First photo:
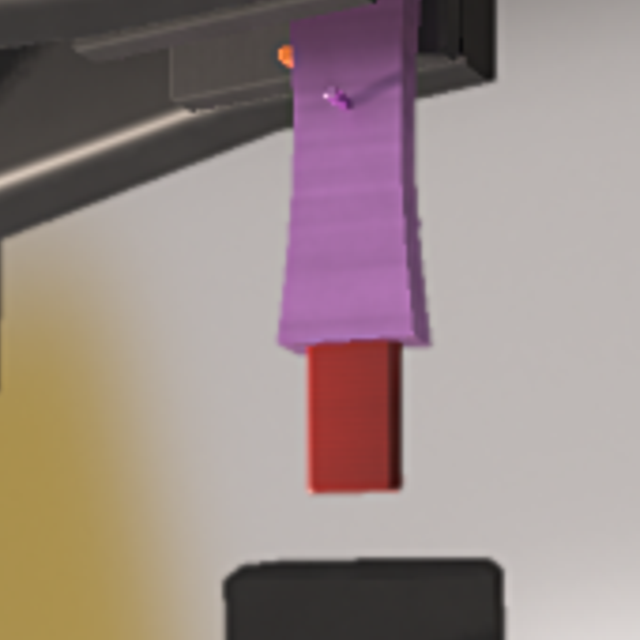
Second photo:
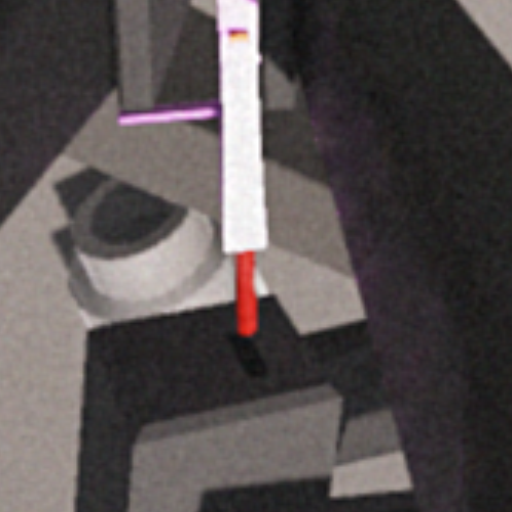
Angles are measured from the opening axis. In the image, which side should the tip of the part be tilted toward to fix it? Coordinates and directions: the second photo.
Left
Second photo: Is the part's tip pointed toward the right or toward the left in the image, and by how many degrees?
Toward the right, 6°
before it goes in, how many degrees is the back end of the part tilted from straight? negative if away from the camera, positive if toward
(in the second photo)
+2°
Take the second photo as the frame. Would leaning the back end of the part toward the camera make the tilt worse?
Yes
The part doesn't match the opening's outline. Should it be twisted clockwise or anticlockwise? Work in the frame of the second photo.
anticlockwise
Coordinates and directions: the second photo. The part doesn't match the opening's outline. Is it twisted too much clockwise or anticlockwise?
clockwise
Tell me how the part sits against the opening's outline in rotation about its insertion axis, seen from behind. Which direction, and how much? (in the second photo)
Clockwise, 16 degrees
